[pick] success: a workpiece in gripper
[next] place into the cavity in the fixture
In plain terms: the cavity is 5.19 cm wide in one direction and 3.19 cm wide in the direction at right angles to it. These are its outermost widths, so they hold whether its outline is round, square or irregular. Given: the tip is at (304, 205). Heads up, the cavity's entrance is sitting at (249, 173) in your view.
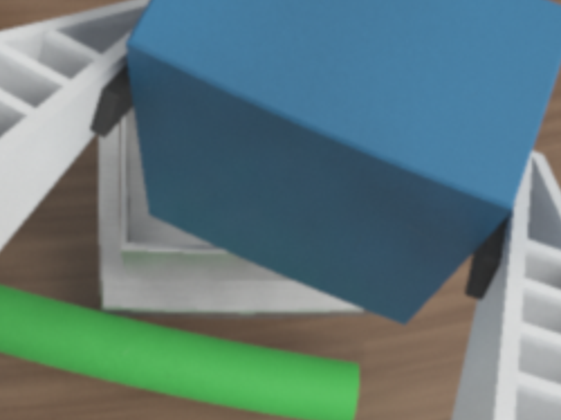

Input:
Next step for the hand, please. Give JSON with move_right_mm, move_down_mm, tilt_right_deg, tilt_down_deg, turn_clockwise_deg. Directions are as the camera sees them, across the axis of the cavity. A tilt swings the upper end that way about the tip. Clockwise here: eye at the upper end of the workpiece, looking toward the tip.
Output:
{"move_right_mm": -9.6, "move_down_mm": -12.7, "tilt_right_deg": 2, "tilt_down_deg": 3, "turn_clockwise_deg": -26}
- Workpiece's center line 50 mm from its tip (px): (332, 118)
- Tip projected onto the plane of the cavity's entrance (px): (288, 237)
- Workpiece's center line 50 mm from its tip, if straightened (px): (340, 134)
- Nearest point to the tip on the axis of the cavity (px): (260, 133)
